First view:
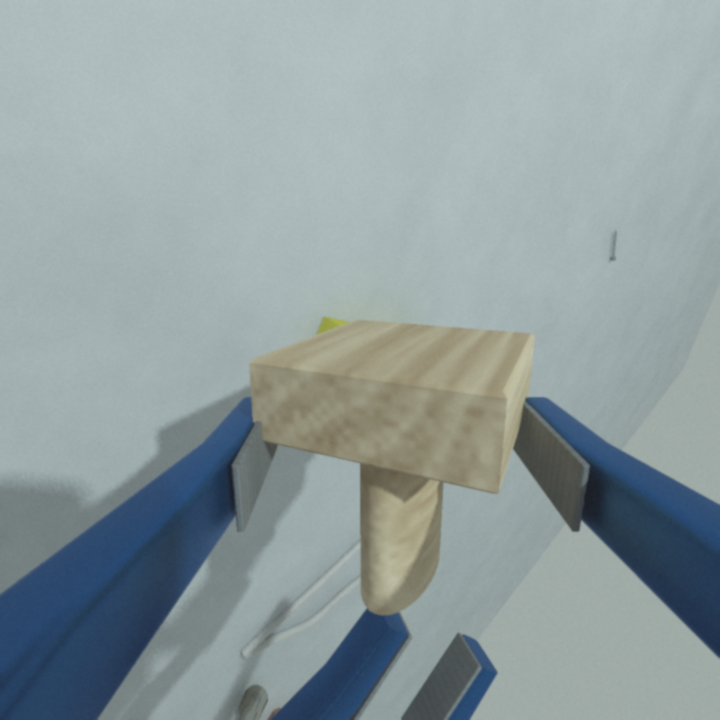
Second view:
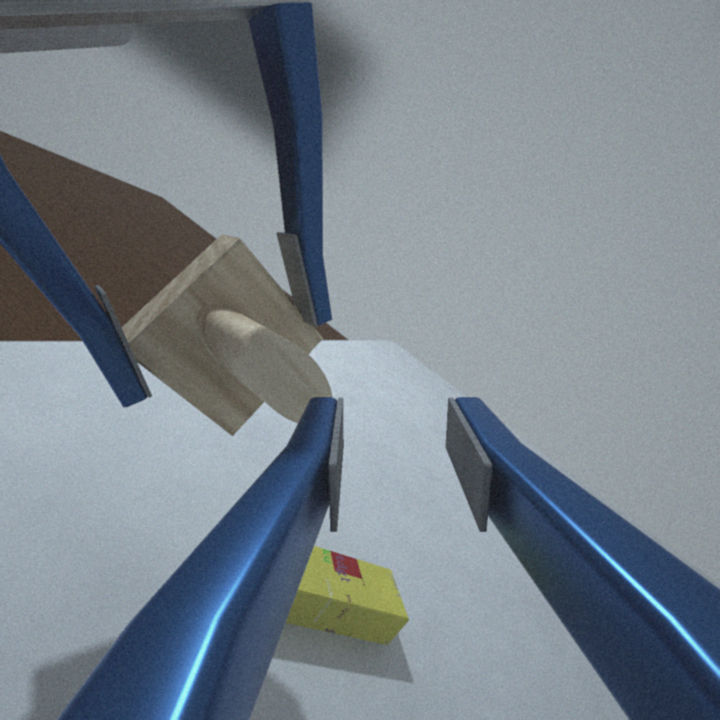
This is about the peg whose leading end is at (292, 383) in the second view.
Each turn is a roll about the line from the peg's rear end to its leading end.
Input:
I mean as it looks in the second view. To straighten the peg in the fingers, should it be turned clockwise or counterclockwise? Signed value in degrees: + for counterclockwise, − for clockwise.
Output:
-25.3

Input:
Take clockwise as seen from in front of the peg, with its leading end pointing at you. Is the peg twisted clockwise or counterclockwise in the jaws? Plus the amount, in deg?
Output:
counterclockwise, 25.3°

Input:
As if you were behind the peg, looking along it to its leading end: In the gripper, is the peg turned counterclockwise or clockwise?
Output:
clockwise
